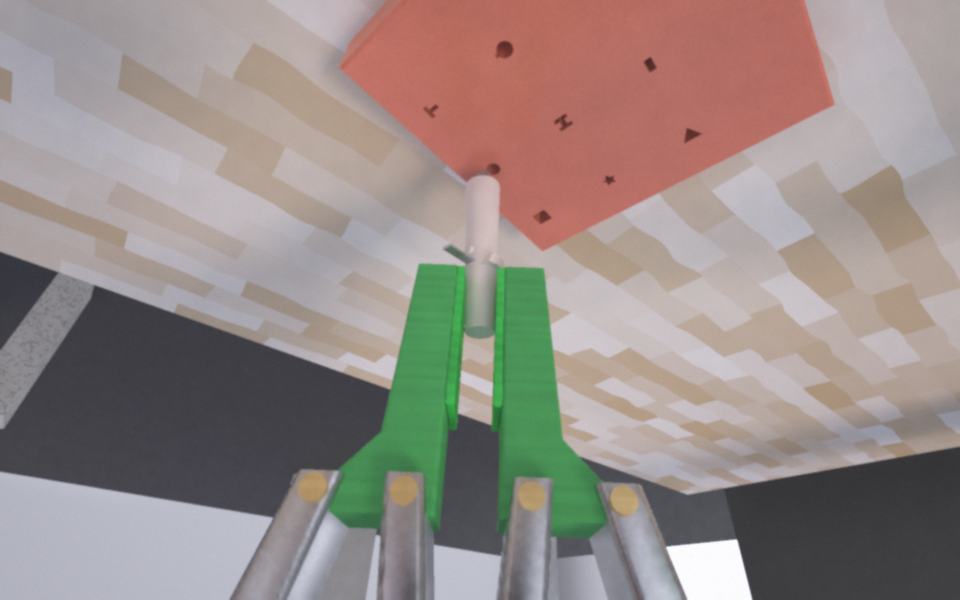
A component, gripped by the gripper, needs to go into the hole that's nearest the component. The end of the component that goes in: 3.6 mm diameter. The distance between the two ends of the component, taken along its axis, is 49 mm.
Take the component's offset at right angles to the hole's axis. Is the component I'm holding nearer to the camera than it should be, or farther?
It's farther than it should be.
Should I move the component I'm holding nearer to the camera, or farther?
I should move it nearer.
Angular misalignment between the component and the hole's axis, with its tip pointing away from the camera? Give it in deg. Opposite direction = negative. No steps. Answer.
-7
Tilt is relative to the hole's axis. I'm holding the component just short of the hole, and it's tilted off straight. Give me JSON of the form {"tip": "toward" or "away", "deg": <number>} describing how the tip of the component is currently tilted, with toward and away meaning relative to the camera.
{"tip": "toward", "deg": 7}
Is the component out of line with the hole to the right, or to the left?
left
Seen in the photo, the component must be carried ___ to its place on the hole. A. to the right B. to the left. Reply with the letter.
A
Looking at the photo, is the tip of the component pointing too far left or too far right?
It's pointing too far left.
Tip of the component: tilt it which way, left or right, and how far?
2° to the right
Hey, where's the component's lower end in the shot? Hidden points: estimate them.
(483,173)
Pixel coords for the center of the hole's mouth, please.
(493,169)
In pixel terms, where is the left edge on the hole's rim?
(486,168)
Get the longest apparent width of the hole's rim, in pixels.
14
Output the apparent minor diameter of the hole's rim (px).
12
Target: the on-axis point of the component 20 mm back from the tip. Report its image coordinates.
(481,230)
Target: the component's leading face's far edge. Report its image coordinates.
(482,178)
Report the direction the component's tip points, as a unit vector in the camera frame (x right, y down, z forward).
[0.01, -0.87, 0.50]
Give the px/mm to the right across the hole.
3.6
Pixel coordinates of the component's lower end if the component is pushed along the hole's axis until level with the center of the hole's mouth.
(483,173)
